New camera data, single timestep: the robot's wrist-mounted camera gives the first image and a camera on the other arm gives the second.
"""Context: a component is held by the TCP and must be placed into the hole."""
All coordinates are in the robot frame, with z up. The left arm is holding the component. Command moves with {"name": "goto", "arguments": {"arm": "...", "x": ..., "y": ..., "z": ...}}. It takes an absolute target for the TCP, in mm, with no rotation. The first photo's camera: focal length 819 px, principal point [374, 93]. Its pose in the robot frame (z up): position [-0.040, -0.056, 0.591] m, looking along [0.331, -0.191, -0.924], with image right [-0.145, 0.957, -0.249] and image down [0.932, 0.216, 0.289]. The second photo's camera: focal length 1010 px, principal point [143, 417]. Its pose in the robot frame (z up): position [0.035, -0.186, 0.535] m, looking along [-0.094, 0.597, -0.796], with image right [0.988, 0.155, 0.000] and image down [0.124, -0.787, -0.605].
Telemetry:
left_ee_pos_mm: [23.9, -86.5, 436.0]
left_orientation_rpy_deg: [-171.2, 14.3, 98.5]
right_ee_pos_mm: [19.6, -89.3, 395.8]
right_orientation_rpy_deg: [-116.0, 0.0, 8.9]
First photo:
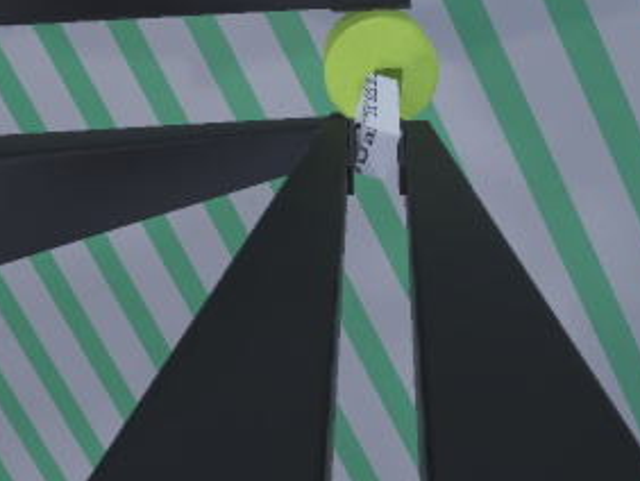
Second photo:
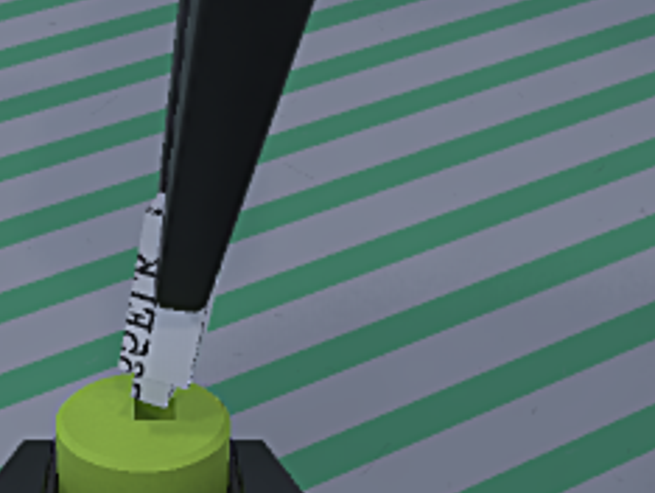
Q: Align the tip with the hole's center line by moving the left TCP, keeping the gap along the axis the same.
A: {"name": "goto", "arguments": {"arm": "left", "x": 23.6, "y": -83.3, "z": 434.9}}
